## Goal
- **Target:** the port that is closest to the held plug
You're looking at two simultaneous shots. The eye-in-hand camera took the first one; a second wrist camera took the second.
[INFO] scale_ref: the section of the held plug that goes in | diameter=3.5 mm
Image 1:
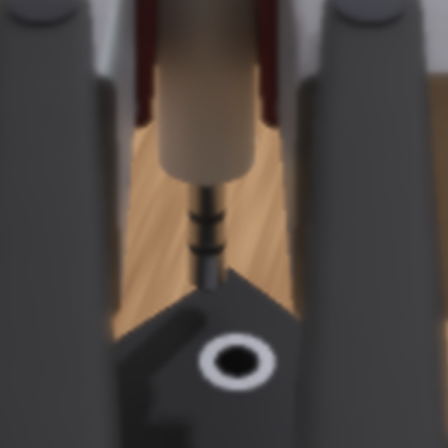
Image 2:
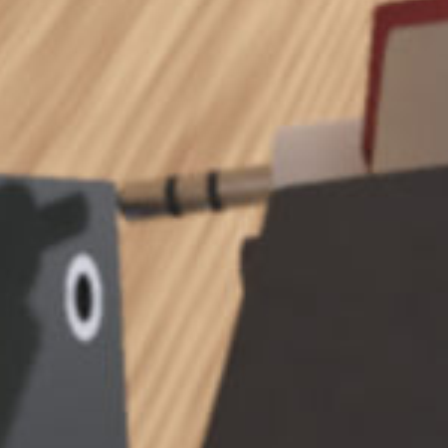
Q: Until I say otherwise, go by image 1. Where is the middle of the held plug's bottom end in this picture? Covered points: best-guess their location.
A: (206,282)
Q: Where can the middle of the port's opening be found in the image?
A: (237,361)
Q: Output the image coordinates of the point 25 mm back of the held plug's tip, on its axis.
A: (206,52)
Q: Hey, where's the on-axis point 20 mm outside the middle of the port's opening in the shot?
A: (239,186)
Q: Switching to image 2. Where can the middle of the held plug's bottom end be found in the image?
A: (122,203)
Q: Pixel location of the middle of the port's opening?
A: (83,297)
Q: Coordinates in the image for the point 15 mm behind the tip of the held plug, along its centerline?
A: (299,180)
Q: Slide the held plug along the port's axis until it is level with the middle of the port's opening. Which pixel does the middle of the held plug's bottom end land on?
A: (94,205)
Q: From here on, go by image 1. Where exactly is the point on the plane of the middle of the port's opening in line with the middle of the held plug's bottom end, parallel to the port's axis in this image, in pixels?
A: (206,303)
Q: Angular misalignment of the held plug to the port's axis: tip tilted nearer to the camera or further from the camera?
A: nearer
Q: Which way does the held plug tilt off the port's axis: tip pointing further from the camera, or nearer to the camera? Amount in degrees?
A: nearer, 4 deg
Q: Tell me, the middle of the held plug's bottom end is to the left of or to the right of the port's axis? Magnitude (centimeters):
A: left, 0.29 cm
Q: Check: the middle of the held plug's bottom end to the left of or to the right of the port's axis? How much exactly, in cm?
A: left, 0.29 cm
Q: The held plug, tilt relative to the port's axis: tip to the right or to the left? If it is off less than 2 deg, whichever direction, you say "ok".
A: ok
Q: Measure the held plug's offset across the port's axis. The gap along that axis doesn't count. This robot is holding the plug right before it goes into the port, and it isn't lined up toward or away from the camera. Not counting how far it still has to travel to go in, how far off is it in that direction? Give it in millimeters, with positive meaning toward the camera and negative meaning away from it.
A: -7.5 mm
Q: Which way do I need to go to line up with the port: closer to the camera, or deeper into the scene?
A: Closer to the camera.
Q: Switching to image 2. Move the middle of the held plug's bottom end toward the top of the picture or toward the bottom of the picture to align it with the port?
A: down
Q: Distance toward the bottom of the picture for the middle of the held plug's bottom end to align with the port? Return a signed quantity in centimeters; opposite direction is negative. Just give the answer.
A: 0.74
